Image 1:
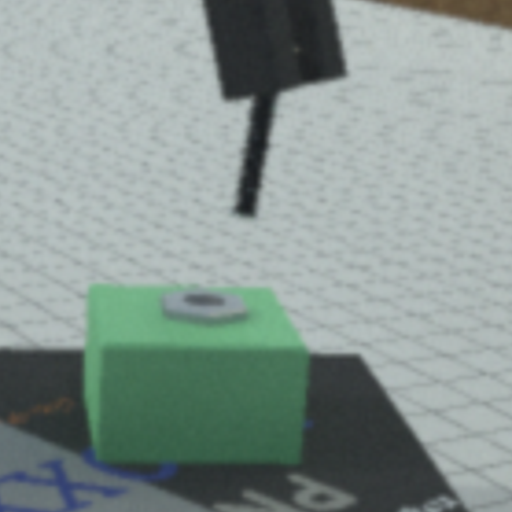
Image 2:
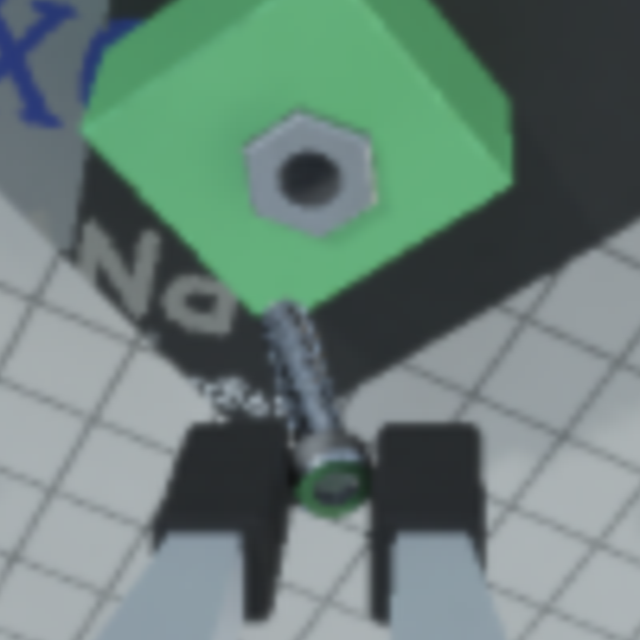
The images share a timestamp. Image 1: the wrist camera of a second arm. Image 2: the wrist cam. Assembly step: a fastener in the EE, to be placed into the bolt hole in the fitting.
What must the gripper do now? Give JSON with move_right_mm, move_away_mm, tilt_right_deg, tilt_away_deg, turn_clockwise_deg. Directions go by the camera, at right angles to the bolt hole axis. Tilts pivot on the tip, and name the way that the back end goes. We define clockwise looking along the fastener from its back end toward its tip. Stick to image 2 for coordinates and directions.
{"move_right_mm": 0.8, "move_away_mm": -5.8, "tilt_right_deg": -14, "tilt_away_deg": 1, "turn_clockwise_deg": 0}
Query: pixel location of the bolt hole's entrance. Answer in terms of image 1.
(204, 300)
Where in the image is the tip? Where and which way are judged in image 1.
(243, 217)
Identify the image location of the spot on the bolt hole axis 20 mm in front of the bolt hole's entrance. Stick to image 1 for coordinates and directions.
(213, 147)
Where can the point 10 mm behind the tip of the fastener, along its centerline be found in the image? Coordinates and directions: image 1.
(258, 137)
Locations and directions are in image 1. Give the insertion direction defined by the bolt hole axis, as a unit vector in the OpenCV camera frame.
[-0.03, 0.92, 0.39]
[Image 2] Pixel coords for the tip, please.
(283, 318)
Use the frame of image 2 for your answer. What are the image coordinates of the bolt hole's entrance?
(309, 179)
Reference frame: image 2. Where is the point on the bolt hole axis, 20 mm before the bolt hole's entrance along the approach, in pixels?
(294, 315)
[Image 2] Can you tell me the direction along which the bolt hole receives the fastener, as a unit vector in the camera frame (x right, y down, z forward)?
[0.00, -0.57, 0.82]
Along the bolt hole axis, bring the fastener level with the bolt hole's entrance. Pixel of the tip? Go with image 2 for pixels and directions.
(293, 236)
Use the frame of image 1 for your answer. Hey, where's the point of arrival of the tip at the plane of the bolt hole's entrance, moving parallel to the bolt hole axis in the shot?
(237, 311)
